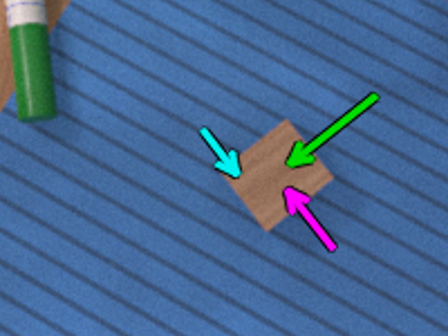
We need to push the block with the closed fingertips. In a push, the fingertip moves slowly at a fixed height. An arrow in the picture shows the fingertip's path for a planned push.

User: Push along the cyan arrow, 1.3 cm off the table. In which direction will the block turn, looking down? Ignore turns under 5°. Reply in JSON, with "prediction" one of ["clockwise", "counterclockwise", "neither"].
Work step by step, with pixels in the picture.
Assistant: The push goes from (203, 131) to (236, 173).
In the picture, it goes mostly down.
The center of mass is at (276, 175).
The push's line passes left of the center of mass.
Pushing down, left of the center of mass, turns it counterclockwise.
Answer: {"prediction": "counterclockwise"}
